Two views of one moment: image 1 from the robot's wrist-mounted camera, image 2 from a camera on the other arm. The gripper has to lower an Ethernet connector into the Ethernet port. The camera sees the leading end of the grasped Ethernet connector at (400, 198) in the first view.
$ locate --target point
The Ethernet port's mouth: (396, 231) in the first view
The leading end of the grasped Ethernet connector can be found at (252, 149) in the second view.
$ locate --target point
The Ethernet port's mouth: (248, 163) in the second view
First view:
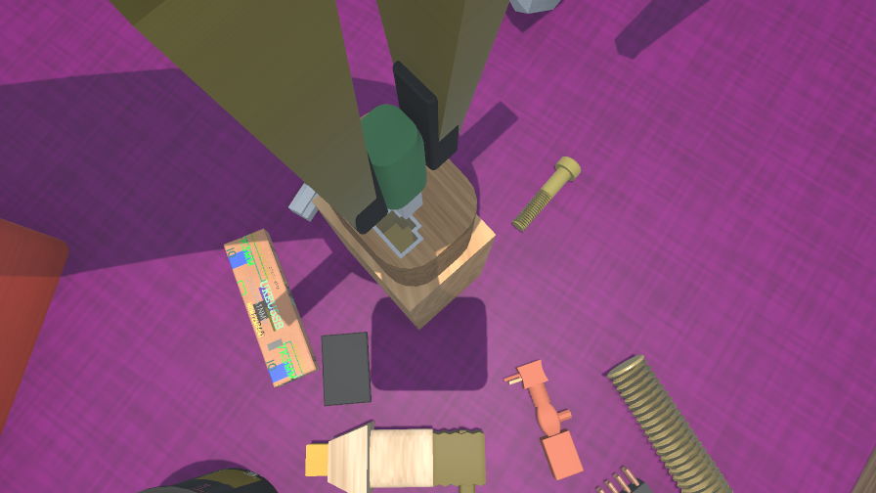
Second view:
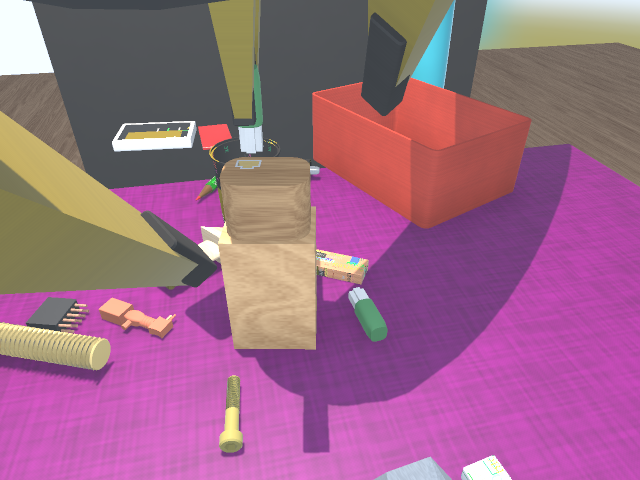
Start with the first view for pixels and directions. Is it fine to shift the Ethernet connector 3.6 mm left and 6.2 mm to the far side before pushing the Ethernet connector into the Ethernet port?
No. That move goes the wrong way. Shift the Ethernet connector 3.6 mm left and 6.2 mm to the near side. Then push it straight in.
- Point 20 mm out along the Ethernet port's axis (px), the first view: (390, 213)
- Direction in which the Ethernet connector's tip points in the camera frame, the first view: [0.01, 0.21, 0.98]
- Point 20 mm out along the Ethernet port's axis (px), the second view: (245, 130)
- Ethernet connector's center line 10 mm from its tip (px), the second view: (250, 132)
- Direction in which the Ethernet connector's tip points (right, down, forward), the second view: [-0.01, 0.83, 0.56]
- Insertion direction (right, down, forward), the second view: [-0.01, 0.82, 0.57]
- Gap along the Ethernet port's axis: 11.4 mm
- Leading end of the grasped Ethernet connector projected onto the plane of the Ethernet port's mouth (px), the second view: (254, 168)
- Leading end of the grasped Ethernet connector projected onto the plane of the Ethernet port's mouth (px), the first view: (403, 209)
